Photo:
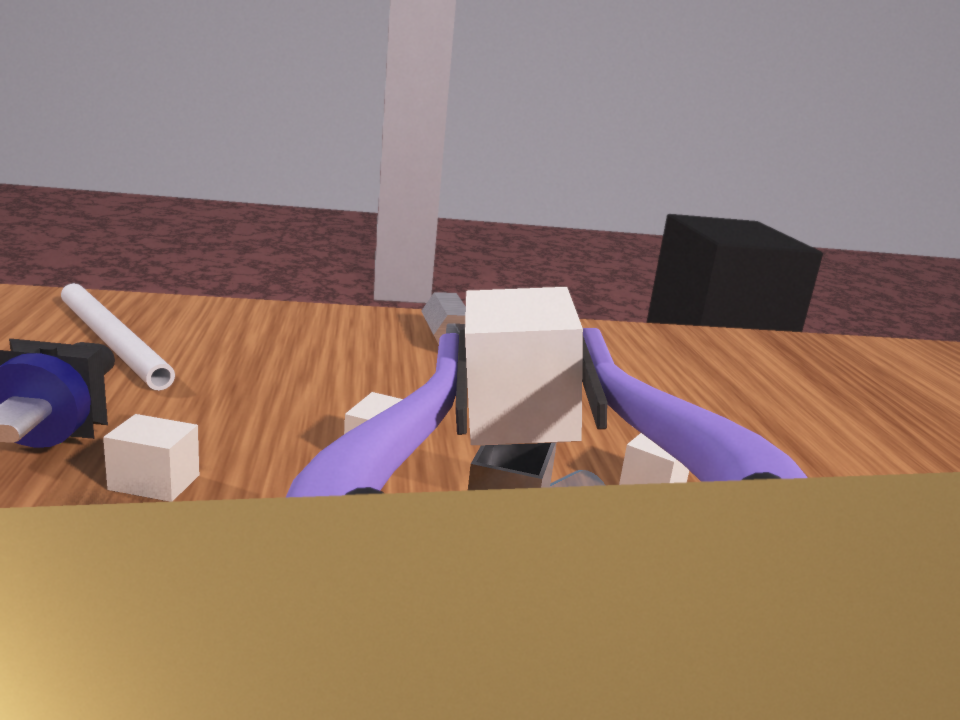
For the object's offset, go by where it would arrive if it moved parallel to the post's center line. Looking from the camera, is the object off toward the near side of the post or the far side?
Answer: Far side

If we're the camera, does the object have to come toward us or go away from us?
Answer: toward us

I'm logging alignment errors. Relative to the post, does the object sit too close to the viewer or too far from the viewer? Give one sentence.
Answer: It sits too far from the viewer.

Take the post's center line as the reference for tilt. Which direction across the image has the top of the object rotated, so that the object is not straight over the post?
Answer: Left

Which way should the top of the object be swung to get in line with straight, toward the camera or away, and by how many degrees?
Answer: Away from the camera, 2°

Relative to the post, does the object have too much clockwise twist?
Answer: No.

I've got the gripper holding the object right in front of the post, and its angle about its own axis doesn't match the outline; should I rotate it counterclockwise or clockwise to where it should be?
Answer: Rotate it 15° clockwise.
